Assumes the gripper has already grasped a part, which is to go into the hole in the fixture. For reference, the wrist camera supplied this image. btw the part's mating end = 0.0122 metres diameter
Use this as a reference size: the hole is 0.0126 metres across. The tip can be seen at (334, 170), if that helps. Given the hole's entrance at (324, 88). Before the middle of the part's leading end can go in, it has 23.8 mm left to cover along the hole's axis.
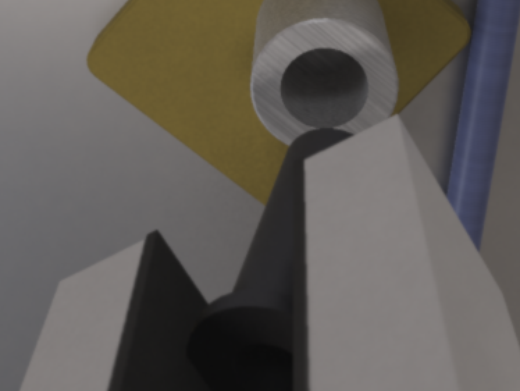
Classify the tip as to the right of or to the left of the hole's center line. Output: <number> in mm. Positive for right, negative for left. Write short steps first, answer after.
Tip at (334, 170), hole at (324, 88)
Gap along the axis ≈ 23.8 mm
Pushed straight in, it lands at (327, 82)
Its miss has a component of 3.6 px right
Scale that way ≈ 7.01 px/mm
Offset = 3.6 / 7.01 = 0.5 mm
So: 0.5
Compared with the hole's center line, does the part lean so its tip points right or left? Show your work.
Tip at (334, 170)
20 mm back along its center line: (295, 296)
If it were straight, that would be at (342, 276)
The difference has a component of 49.0 px left
At about 10.03 px/mm, that's 49.0 / 10.03 = 4.9 mm
Its back end leans asin(4.9 / 20) = 14° that way, so its tip points right
So: right
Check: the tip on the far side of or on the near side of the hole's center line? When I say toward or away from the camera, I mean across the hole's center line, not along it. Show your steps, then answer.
Tip at (334, 170), hole at (324, 88)
Gap along the axis ≈ 23.8 mm
Pushed straight in, it lands at (327, 82)
Its miss has a component of 5.6 px to the near side
Scale that way ≈ 6.4 px/mm
Offset = 5.6 / 6.4 = 0.9 mm
So: near side
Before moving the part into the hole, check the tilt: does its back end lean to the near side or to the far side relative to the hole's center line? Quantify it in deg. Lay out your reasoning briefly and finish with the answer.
Tip at (334, 170)
20 mm back along its center line: (295, 296)
If it were straight, that would be at (342, 276)
The difference has a component of 21.1 px to the far side
At about 8.6 px/mm, that's 21.1 / 8.6 = 2.5 mm
Its back end leans asin(2.5 / 20) = 7° that way, so its tip points to the near side
So: far side, 7 degrees
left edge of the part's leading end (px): (285, 166)
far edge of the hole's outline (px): (327, 128)
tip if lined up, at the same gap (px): (330, 177)
